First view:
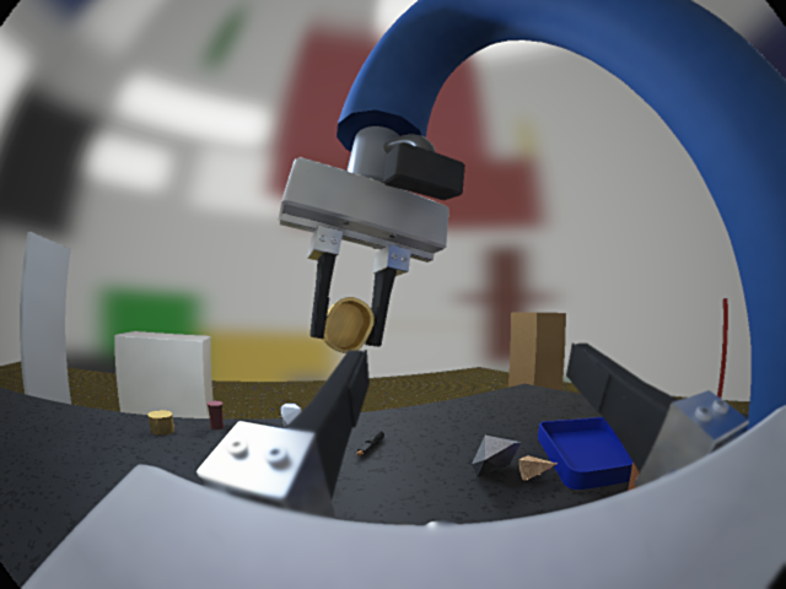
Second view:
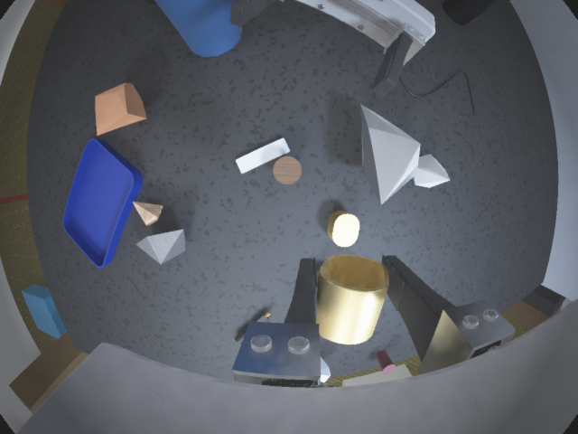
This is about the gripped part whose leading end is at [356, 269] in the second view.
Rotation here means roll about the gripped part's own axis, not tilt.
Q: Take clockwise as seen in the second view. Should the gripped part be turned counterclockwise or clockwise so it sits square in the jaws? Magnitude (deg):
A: counterclockwise, 19 deg
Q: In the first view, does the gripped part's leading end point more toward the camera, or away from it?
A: toward
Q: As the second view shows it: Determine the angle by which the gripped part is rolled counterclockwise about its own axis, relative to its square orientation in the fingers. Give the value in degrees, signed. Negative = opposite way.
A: -19
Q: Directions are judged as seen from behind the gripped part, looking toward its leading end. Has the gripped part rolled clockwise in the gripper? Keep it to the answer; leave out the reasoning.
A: no
